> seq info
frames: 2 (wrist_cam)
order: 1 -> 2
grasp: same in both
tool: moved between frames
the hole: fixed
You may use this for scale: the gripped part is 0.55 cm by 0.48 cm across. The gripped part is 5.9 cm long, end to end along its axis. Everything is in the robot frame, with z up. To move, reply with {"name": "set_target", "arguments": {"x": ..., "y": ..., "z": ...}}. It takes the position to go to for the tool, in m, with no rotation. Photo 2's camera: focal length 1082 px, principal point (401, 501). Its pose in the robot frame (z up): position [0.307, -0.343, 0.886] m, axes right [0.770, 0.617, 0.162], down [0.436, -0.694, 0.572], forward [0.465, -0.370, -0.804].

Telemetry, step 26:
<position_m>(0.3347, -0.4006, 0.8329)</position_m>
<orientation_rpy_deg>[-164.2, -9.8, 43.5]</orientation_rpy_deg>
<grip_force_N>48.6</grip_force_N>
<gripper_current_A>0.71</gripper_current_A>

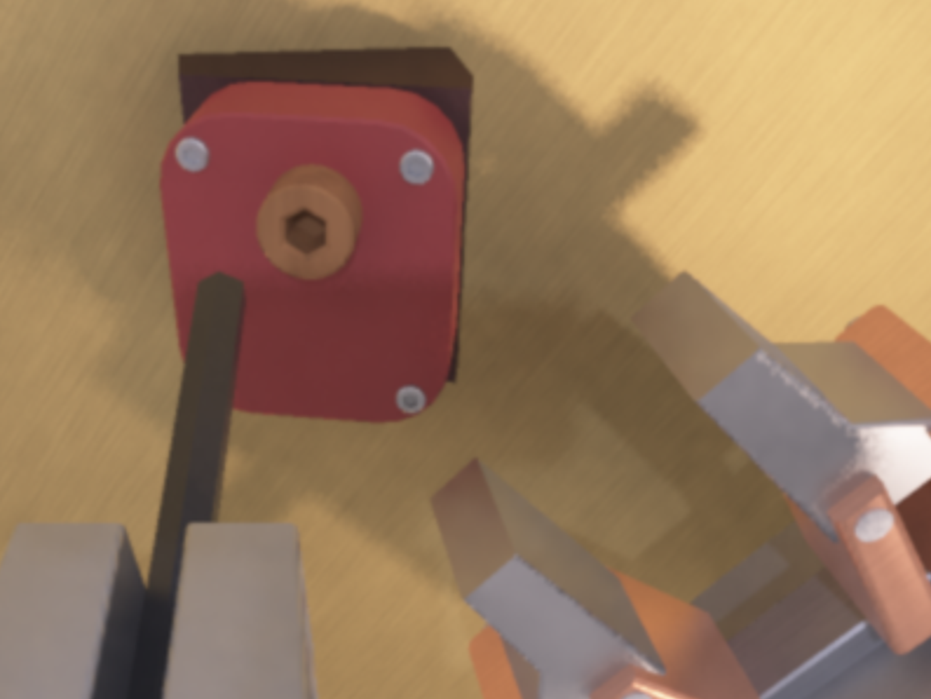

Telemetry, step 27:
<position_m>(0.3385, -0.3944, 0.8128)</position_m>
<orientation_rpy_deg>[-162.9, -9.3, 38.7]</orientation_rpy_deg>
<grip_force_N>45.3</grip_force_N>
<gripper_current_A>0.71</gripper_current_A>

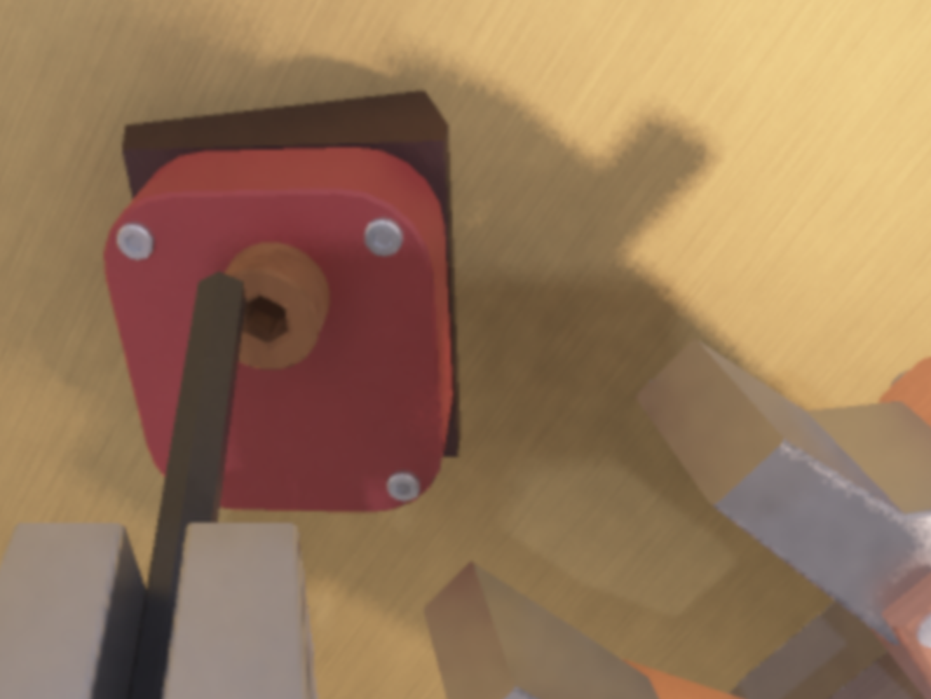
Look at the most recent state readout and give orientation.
[-162.9, -9.3, 38.7]
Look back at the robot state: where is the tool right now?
(0.3385, -0.3944, 0.8128)
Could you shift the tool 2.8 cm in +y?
{"name": "set_target", "arguments": {"x": 0.3385, "y": -0.3664, "z": 0.8128}}
